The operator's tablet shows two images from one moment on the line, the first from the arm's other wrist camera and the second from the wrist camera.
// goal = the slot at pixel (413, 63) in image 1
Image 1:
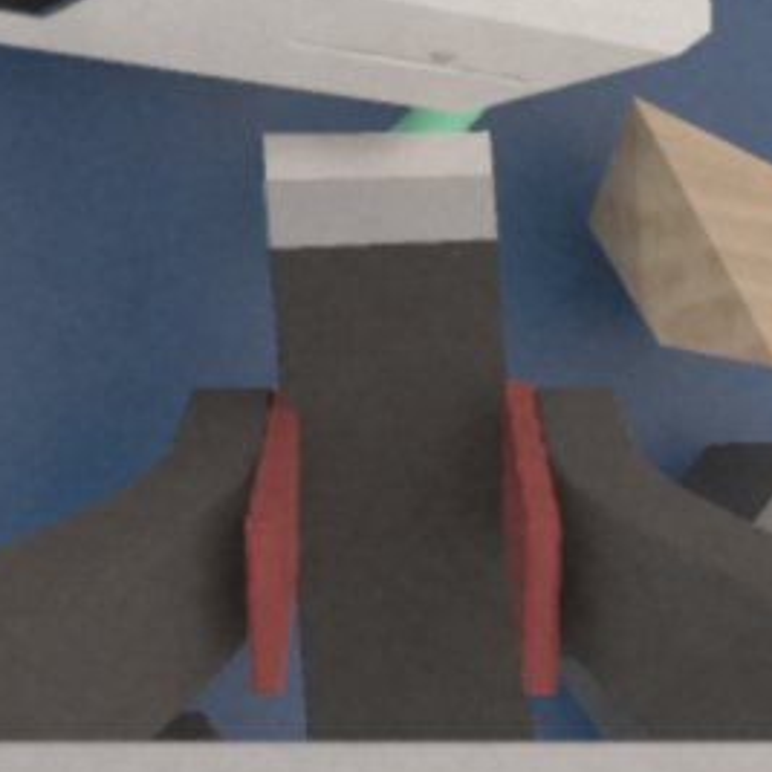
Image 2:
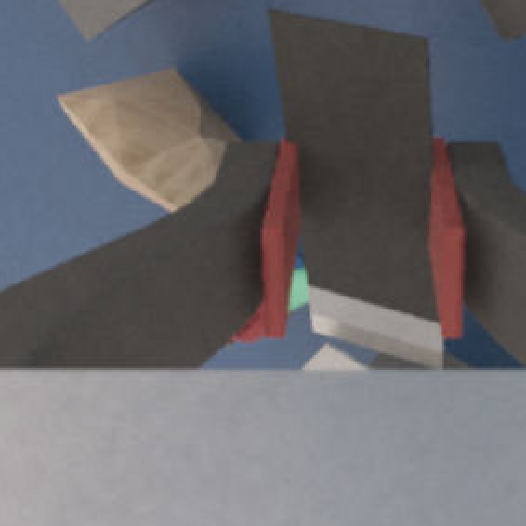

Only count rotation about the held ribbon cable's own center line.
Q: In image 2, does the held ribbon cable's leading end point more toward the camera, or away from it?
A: away
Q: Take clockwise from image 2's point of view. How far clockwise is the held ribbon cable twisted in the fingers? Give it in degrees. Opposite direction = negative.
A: +26
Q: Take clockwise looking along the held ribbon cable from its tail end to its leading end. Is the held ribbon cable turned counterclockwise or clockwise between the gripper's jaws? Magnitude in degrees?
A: clockwise, 26°
